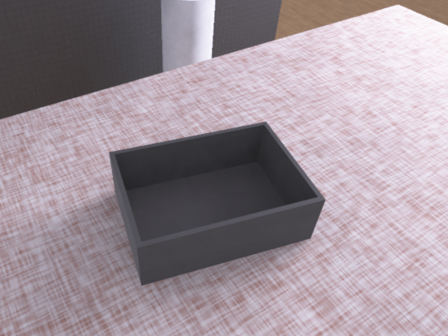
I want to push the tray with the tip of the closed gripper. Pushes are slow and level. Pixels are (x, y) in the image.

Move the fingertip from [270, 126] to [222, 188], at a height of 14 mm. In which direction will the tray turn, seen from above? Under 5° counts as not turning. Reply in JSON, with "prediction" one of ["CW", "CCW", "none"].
{"prediction": "CW"}
